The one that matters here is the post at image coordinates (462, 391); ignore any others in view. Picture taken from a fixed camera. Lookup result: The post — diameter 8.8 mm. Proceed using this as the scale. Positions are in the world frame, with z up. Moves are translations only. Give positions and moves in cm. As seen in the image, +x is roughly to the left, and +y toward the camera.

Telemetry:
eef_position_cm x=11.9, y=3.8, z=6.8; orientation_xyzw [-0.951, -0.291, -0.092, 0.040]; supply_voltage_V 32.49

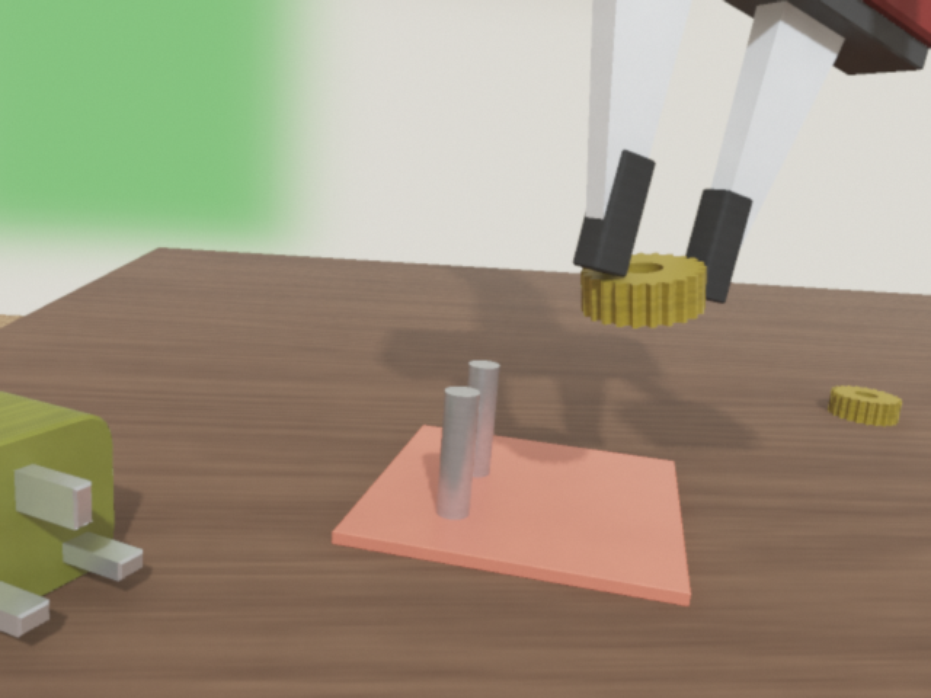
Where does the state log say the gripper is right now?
x=11.9, y=3.8, z=6.8
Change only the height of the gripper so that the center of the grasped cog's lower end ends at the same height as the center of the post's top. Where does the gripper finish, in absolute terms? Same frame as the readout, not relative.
x=11.9, y=3.8, z=4.2
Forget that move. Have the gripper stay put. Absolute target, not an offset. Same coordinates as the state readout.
x=11.9, y=3.8, z=6.8
